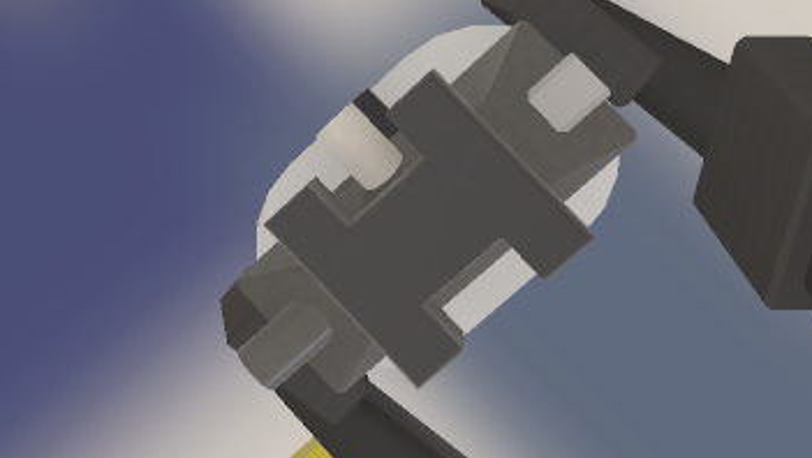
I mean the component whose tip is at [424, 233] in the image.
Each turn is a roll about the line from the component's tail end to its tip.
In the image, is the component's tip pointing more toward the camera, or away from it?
Toward
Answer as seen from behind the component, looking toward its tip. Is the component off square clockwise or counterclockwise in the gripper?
Counterclockwise
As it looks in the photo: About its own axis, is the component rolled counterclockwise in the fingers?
No
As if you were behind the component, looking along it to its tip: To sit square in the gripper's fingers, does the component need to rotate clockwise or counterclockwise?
Clockwise
